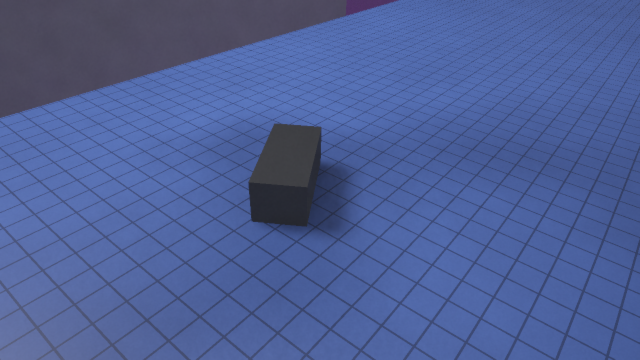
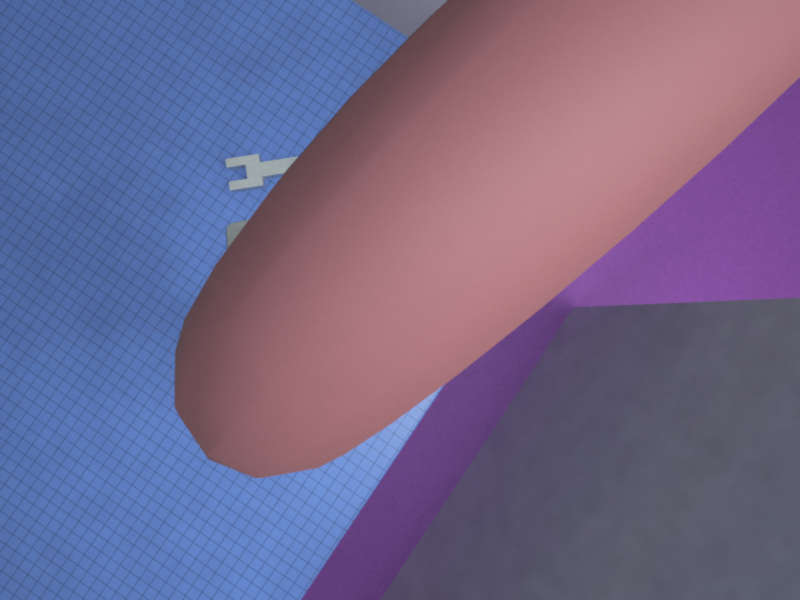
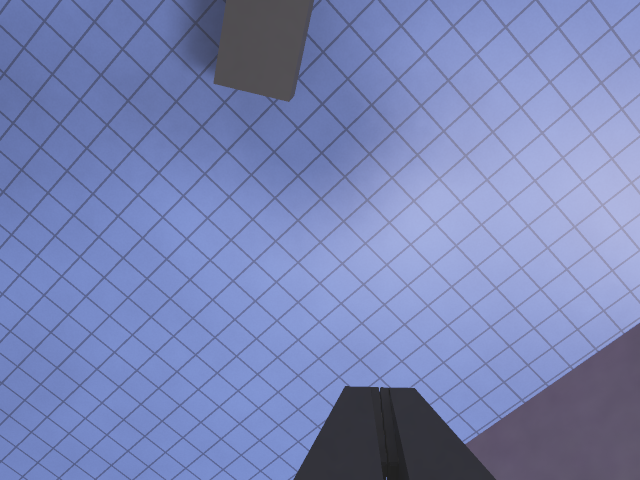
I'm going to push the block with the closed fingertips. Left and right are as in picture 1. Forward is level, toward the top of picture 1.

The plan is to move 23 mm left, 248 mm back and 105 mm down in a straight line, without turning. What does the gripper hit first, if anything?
Nothing
